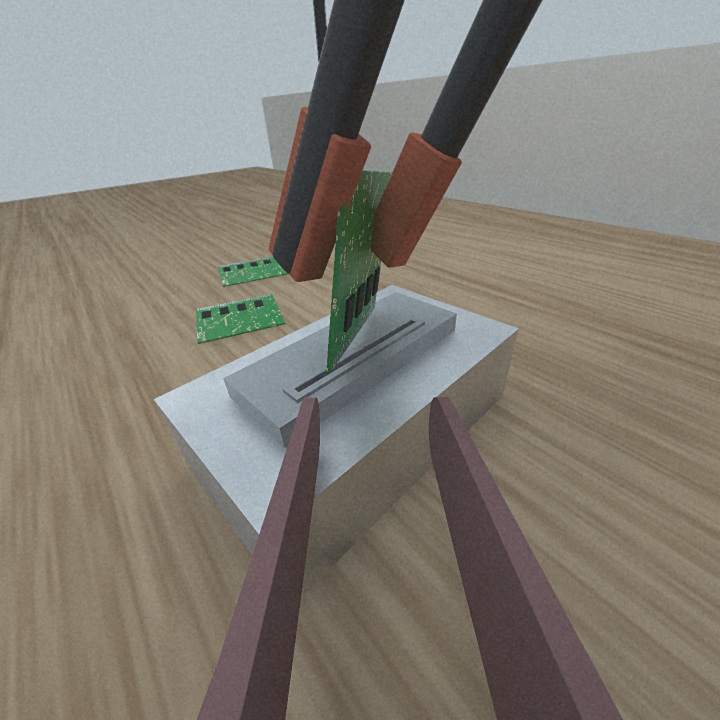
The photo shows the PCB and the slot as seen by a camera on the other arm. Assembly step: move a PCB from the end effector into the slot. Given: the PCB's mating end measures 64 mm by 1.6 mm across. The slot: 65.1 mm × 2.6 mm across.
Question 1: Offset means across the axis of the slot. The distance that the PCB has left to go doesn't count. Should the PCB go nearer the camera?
Yes
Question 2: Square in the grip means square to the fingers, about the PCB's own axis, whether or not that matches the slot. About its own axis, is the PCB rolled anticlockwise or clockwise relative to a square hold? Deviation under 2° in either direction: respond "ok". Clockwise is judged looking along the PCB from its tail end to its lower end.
anticlockwise
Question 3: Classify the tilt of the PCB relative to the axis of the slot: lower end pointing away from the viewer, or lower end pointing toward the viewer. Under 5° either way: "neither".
toward
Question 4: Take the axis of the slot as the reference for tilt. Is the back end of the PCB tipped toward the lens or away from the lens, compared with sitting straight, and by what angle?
Away from the lens, 6°
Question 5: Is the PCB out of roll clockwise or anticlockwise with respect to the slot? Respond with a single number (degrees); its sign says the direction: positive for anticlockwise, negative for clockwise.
31
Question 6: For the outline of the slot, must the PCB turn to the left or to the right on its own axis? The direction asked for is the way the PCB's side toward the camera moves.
left
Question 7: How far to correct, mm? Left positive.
-2.5 mm
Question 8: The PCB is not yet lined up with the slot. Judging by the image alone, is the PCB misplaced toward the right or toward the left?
Toward the left
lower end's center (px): [355, 334]
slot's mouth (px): [362, 351]
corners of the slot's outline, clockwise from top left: [294, 388], [410, 319], [415, 321], [299, 391]
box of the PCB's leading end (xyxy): [327, 309, 374, 371]
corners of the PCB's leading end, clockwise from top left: [370, 309], [374, 309], [332, 371], [327, 370]
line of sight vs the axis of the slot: 56°
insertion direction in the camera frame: [0.05, 0.81, 0.58]
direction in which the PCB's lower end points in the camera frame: [-0.11, 0.87, 0.48]
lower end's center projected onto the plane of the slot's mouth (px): [356, 347]
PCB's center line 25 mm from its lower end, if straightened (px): [351, 274]
